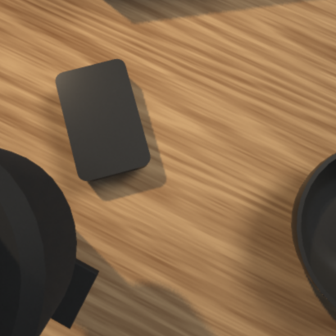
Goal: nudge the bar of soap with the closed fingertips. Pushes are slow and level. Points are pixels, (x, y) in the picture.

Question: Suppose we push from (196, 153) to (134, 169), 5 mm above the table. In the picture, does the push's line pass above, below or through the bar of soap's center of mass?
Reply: Below it

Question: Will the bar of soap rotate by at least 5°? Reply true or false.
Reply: true
